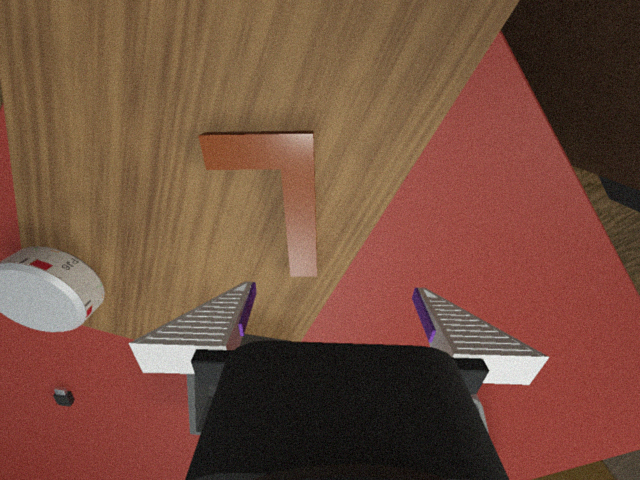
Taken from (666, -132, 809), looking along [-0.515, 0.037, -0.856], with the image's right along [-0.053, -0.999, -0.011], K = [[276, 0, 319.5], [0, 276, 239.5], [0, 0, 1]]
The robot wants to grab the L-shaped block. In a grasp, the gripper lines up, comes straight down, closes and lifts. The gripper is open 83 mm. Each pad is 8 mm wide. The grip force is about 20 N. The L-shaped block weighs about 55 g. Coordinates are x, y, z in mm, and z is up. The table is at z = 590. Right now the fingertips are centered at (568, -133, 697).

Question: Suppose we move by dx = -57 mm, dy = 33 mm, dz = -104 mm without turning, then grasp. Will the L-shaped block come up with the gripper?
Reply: Yes

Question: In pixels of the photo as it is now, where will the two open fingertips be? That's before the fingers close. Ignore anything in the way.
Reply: (255, 261) and (341, 264)

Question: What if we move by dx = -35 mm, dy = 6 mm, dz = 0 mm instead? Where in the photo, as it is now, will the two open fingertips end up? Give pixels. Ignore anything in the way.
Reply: (255, 332) and (395, 336)

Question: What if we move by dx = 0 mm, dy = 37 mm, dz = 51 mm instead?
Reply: (130, 379) and (350, 386)
